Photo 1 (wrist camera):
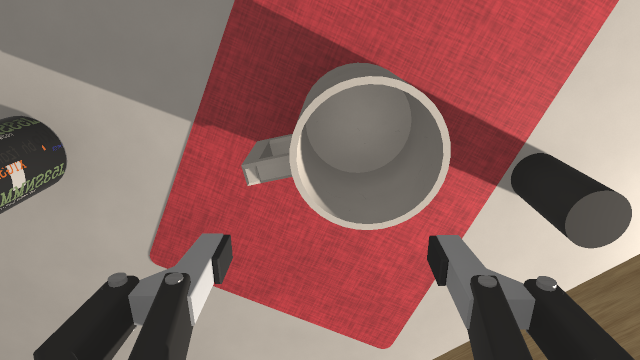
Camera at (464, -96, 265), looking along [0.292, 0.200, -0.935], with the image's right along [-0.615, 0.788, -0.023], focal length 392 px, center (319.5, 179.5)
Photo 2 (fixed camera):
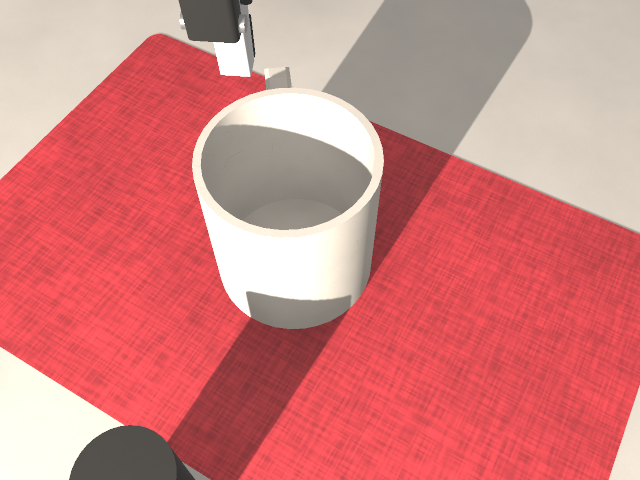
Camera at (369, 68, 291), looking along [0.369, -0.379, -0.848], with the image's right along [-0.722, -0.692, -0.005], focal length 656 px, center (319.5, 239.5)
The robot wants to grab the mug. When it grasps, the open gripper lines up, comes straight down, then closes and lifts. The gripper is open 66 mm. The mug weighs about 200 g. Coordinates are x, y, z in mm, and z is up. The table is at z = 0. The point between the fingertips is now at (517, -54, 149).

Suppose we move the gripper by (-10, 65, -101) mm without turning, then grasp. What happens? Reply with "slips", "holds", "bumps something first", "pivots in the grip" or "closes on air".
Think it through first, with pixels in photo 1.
Open fingertips: (369, 208) and (479, 208)
Their height above the table: 48 mm
Way in: a finger hits the mug at (374, 228).
Answer: bumps something first
